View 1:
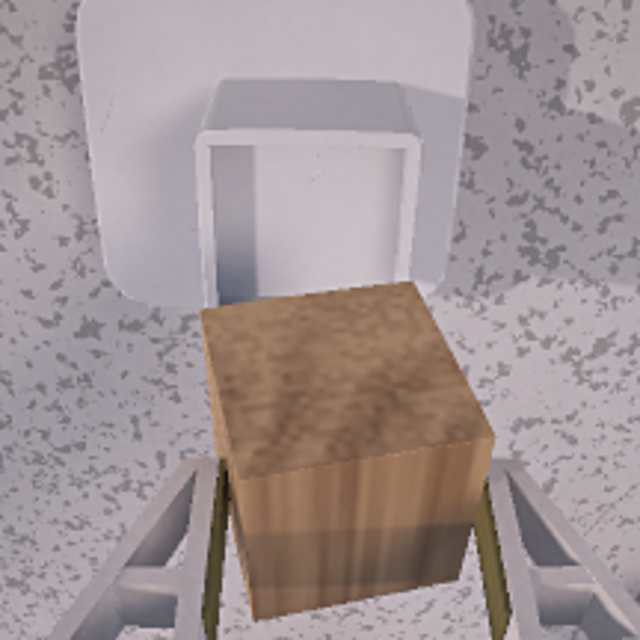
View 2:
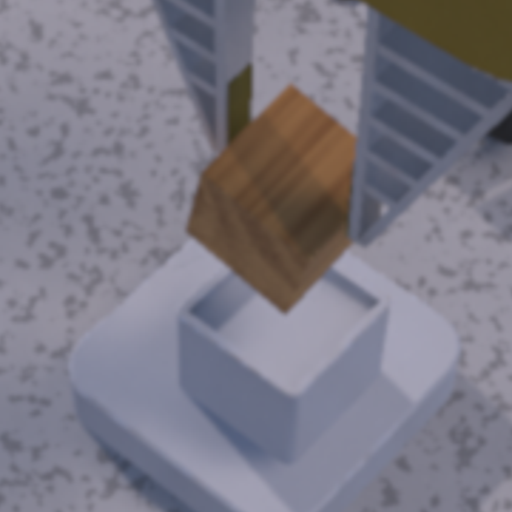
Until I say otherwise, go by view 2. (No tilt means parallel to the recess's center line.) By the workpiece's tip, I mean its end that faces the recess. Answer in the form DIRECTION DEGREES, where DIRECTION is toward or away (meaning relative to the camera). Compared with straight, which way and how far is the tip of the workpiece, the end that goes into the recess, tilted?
away 13
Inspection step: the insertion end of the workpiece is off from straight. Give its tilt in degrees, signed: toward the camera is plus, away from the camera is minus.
-13°
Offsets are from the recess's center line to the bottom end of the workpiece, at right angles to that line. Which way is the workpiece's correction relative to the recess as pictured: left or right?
Right
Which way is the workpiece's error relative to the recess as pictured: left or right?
Left
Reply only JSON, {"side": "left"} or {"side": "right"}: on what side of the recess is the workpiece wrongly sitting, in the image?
{"side": "left"}
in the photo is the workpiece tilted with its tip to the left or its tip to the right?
left
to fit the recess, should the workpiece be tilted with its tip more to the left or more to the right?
right
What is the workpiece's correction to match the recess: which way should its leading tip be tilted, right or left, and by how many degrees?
Right, 8 degrees
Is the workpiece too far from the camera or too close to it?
Too close to the camera, by 3 mm.
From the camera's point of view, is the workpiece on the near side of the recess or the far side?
The near side.
